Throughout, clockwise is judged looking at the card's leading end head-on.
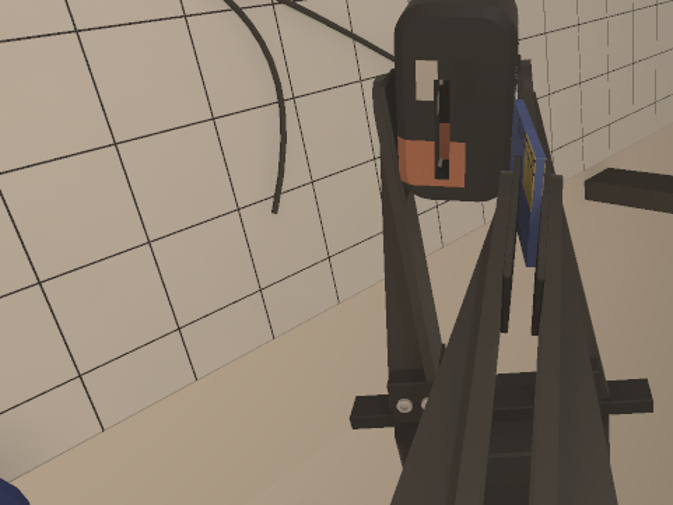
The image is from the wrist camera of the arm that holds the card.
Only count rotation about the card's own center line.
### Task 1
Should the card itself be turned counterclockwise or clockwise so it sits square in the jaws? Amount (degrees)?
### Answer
0 degrees
